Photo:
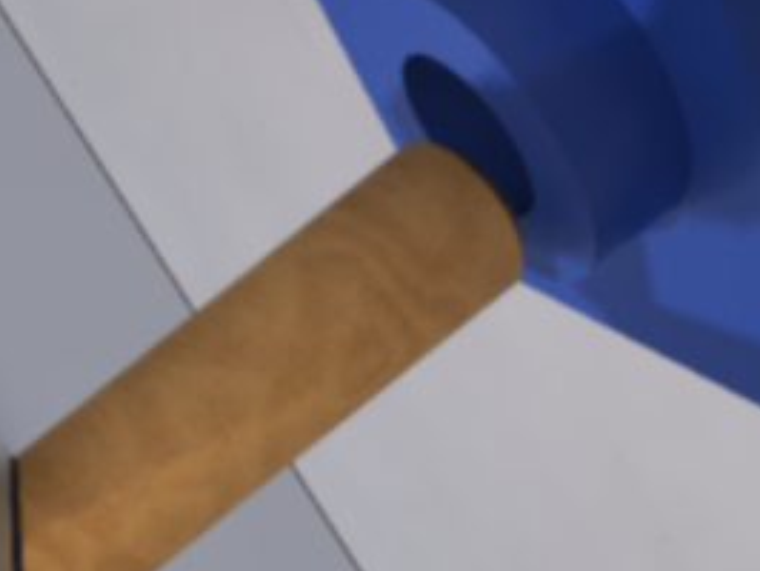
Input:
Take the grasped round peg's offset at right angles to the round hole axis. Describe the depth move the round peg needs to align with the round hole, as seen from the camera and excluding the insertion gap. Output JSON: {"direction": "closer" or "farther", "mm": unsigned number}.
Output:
{"direction": "closer", "mm": 3.3}
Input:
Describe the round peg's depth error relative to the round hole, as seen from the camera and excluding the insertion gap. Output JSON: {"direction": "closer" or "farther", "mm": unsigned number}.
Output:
{"direction": "farther", "mm": 3.3}
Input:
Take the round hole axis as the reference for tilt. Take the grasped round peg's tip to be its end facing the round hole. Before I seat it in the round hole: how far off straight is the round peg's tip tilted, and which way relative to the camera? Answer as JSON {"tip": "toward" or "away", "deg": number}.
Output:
{"tip": "away", "deg": 8}
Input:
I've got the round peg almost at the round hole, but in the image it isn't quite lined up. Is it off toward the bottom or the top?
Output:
bottom
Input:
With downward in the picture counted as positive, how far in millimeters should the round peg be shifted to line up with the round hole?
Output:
-4.0 mm
